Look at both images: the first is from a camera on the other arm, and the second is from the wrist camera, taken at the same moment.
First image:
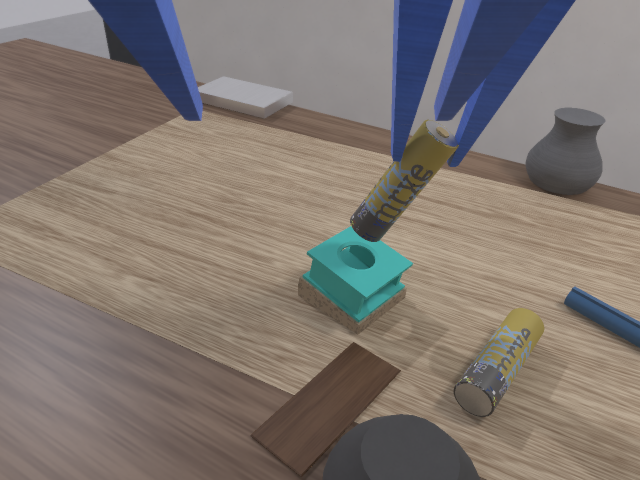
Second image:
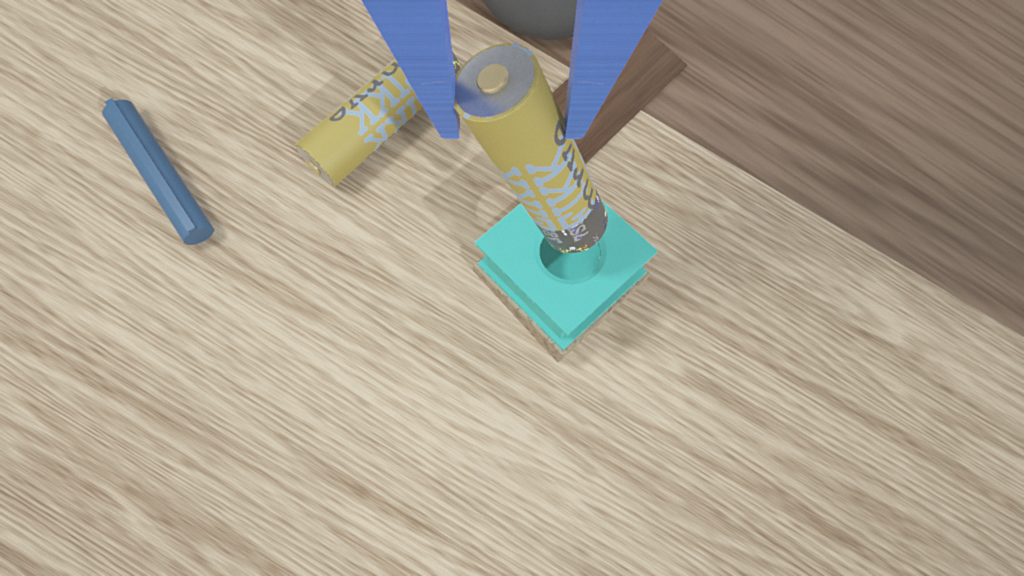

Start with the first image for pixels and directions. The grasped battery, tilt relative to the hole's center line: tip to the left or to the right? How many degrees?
left, 19.8°
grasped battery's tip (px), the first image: (365, 228)
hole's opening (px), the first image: (358, 255)
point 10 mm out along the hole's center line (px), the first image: (361, 243)
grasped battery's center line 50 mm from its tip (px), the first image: (417, 163)
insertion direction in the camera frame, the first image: [-0.15, 0.74, 0.66]
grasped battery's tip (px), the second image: (575, 223)
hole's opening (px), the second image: (570, 250)
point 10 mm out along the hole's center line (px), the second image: (572, 238)
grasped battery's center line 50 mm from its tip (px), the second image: (523, 132)
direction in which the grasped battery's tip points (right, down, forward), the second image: [0.35, 0.36, 0.87]
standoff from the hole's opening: 21.1 mm
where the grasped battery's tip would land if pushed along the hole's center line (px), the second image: (569, 250)
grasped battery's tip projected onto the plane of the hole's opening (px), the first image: (358, 255)
